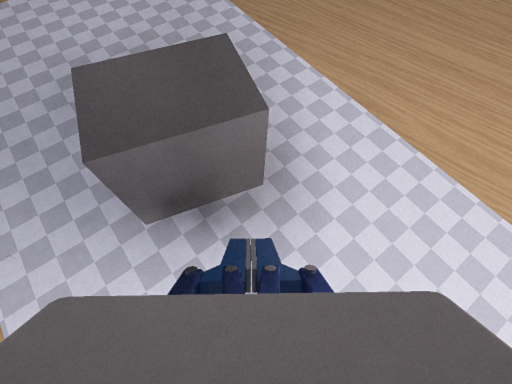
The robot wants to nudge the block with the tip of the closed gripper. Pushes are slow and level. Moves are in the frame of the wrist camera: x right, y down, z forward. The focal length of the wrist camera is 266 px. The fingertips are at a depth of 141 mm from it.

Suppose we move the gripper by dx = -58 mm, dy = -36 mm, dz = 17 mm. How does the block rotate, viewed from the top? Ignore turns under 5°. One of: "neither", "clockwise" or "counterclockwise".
clockwise

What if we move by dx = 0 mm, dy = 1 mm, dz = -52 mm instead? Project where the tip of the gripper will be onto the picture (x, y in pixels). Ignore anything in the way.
(248, 285)

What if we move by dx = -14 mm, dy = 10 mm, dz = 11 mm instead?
(227, 262)
